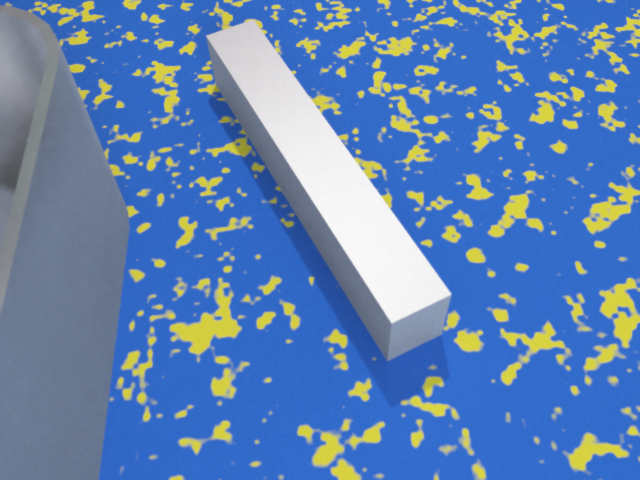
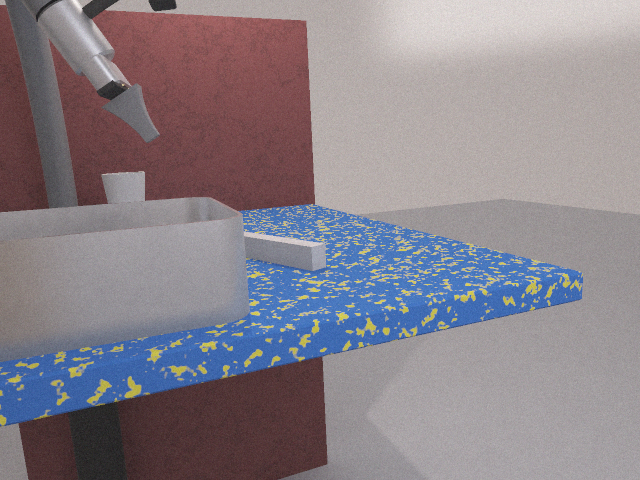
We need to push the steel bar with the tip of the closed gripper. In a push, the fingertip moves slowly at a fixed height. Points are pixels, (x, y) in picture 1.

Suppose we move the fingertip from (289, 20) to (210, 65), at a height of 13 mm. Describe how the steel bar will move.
It slides, and turns counterclockwise by about 15° (seen from above).
